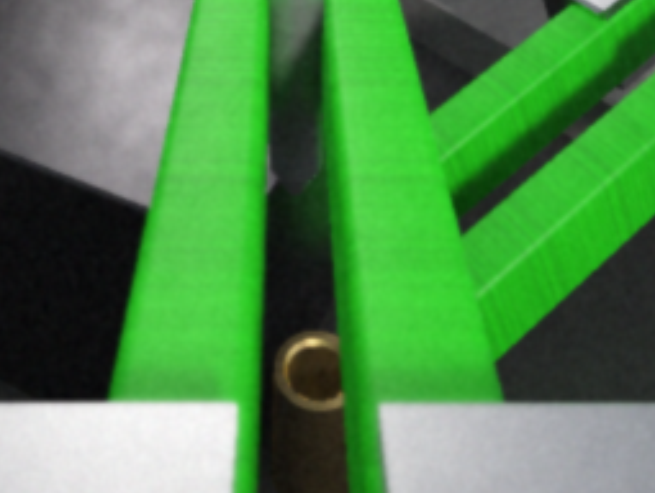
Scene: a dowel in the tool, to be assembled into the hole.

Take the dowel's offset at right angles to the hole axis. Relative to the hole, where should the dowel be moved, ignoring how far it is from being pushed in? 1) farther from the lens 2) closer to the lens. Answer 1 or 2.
2
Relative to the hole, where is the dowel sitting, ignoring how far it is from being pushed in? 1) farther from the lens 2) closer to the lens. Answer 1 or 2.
1
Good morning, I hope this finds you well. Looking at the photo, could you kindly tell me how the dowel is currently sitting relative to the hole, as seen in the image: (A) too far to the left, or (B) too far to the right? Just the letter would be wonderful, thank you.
A
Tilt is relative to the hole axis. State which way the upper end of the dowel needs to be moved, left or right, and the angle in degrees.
Right, 2 degrees
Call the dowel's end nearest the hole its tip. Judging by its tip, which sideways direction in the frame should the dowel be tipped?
Left
